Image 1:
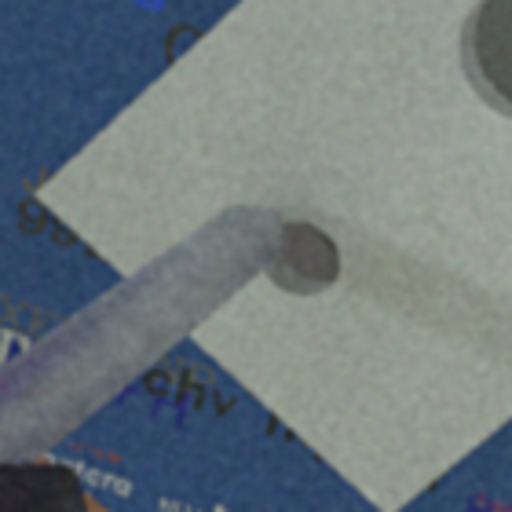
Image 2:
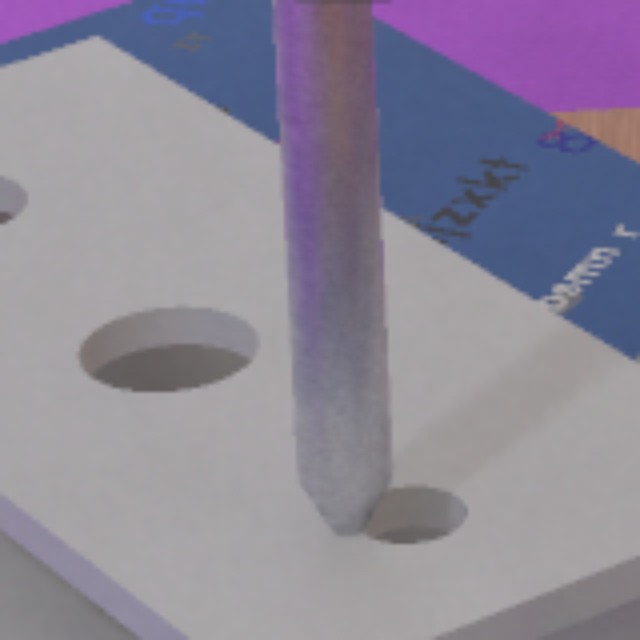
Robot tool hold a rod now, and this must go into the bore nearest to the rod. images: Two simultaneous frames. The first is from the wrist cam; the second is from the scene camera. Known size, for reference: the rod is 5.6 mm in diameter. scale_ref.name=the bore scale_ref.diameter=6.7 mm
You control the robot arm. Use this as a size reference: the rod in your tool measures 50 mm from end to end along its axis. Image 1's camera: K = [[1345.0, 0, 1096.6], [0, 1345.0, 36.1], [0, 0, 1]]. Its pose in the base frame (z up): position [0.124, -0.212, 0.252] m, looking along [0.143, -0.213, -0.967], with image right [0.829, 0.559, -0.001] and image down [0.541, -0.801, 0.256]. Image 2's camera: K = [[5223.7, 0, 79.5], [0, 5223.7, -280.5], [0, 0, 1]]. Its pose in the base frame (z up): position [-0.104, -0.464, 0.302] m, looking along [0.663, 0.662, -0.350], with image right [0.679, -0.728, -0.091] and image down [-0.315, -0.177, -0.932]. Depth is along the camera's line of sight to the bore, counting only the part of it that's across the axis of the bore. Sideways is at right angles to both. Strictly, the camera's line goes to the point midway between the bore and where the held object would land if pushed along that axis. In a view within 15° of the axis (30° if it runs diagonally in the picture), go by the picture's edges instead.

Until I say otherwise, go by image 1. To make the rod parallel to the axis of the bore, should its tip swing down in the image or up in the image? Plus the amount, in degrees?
3° down
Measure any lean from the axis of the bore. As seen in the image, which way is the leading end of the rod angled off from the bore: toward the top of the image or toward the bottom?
top
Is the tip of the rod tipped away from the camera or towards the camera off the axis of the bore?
Away
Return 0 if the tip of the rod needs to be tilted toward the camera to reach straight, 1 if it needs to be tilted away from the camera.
0
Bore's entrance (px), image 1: [299, 258]
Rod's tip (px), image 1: [269, 220]
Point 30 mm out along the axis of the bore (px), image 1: [12, 467]
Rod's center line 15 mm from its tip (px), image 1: [155, 307]
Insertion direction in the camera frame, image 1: [0.00, -0.26, 0.97]
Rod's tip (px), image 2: [347, 528]
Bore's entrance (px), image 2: [410, 514]
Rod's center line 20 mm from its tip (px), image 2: [332, 208]
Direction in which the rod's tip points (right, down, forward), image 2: [0.06, 0.95, 0.30]
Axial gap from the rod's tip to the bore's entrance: 0 mm
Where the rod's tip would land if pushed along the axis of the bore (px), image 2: [348, 530]
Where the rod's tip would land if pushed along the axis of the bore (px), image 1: [270, 219]
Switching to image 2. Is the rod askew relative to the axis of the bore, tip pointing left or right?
Left
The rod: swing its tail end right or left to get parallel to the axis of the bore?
Left
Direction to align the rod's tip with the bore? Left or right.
Right
